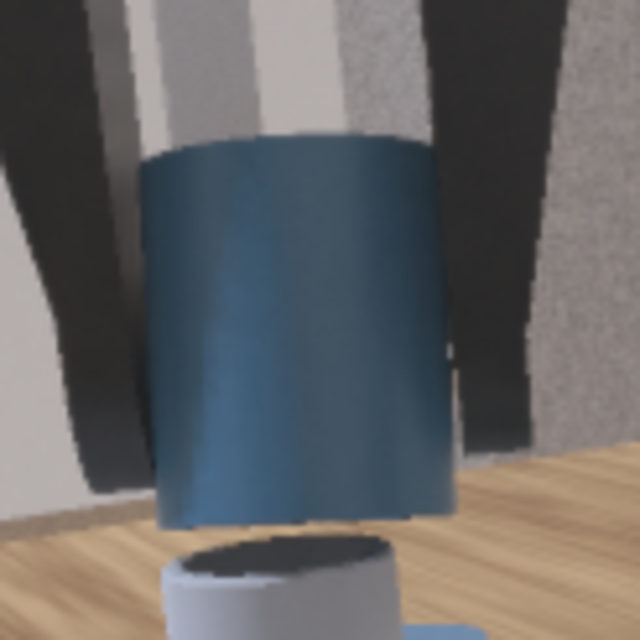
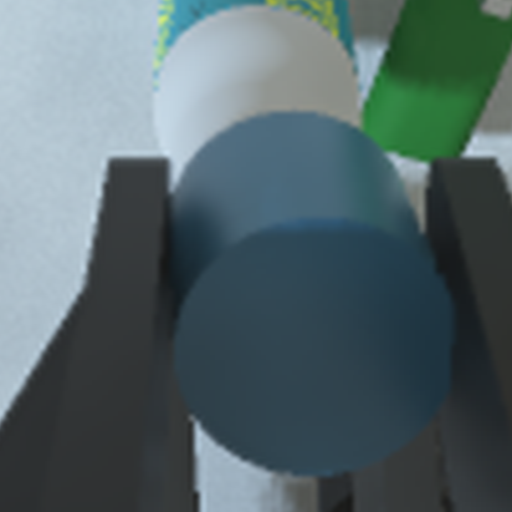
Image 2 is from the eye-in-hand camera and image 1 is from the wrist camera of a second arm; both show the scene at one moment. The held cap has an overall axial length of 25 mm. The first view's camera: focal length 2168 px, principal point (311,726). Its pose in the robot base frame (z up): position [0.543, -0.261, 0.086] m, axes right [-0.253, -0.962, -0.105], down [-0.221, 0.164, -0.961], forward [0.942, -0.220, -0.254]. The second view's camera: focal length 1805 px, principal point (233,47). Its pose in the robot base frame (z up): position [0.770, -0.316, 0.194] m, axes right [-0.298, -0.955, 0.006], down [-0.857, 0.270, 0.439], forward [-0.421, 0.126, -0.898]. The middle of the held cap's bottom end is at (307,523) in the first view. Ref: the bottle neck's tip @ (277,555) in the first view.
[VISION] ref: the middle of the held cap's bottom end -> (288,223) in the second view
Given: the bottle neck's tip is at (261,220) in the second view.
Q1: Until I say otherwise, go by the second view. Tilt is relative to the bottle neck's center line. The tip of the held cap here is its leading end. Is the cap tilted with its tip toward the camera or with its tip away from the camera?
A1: It's tilted 10° with its tip away from the camera.
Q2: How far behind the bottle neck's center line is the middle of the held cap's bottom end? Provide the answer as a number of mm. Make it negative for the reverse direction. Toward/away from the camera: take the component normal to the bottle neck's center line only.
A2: -1
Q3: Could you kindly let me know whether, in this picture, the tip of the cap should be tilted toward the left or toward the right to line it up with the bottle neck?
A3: The tip should be tilted toward the right.
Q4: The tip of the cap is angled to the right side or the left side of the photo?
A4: It is angled to the left side.
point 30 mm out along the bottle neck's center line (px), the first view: (228,113)
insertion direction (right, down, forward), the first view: [0.11, 0.96, 0.25]
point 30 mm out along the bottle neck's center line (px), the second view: (269,435)
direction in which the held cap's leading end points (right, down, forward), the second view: [-0.05, -0.28, 0.96]
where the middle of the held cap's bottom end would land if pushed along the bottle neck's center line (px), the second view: (287,212)
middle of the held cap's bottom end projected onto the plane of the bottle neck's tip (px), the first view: (310,550)
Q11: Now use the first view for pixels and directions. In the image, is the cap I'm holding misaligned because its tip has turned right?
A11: No
